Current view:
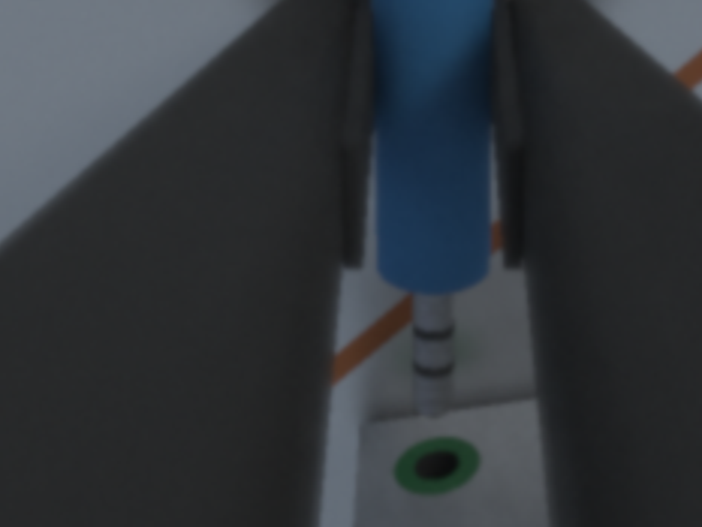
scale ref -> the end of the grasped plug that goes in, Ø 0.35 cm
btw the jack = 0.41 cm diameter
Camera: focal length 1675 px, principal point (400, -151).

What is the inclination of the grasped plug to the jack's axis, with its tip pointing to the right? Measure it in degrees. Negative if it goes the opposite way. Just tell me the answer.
-10

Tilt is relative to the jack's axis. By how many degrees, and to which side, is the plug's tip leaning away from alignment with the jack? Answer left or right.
10 degrees, left

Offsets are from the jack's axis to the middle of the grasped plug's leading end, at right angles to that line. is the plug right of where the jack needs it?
yes

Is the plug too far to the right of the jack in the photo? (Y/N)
Y

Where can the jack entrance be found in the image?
(437, 465)

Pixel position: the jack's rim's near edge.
(440, 480)

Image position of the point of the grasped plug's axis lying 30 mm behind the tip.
(432, 89)

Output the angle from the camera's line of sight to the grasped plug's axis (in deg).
55°

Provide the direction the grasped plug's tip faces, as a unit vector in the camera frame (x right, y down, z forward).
[0.01, 0.96, 0.28]

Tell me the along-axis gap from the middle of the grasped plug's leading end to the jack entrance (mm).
5.6 mm

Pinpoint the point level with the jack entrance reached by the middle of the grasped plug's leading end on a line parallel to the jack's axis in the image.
(444, 463)

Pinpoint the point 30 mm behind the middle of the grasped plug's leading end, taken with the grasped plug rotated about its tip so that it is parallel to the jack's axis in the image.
(370, 97)
